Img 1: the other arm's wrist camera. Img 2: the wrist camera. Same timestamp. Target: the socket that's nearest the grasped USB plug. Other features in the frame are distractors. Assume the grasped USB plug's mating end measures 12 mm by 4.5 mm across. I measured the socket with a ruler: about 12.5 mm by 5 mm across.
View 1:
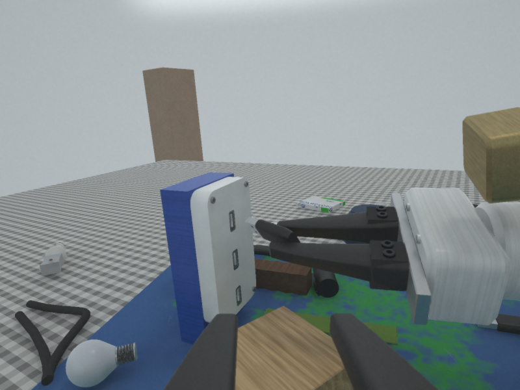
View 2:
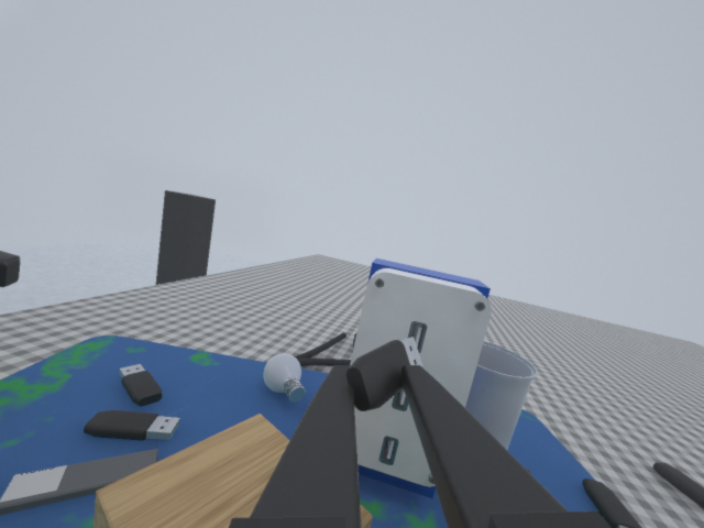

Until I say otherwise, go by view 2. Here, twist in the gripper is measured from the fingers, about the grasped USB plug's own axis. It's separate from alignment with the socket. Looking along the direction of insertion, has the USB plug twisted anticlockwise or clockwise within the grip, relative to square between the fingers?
anticlockwise
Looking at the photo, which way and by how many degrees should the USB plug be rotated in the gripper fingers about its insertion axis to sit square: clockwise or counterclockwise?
clockwise, 20°
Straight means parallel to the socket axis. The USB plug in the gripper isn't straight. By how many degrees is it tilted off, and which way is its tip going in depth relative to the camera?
8°, tip away from the camera
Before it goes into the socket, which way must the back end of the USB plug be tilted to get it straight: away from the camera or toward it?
The back end must be tilted 8° away from the camera.
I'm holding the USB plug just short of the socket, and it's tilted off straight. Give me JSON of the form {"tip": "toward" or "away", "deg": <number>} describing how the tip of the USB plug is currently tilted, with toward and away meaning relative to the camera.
{"tip": "away", "deg": 8}
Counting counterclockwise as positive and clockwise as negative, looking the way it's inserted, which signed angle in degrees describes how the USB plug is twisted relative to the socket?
33°
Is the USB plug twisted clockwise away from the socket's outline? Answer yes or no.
No
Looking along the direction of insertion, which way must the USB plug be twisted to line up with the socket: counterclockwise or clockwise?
clockwise
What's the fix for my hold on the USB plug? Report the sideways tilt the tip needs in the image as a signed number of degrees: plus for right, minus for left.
-24°
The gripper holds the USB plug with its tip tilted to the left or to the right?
The tip is tilted to the right.
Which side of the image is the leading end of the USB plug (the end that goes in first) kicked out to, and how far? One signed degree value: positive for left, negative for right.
-24°
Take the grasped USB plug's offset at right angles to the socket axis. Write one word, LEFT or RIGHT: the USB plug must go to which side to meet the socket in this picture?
RIGHT
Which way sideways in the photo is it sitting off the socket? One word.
left
